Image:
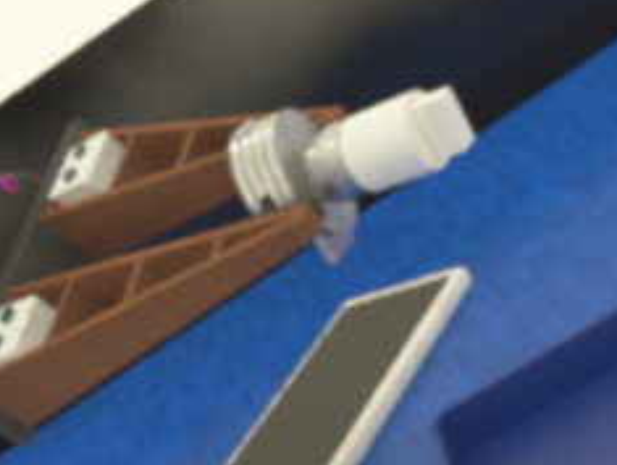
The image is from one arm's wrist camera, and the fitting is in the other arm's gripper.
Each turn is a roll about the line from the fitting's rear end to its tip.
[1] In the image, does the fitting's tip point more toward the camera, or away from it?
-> Toward
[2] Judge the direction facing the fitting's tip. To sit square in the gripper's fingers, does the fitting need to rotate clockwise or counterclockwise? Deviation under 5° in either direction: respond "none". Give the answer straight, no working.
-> Counterclockwise
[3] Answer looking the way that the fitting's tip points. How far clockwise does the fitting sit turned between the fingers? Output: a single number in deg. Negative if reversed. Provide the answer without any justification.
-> -18.9
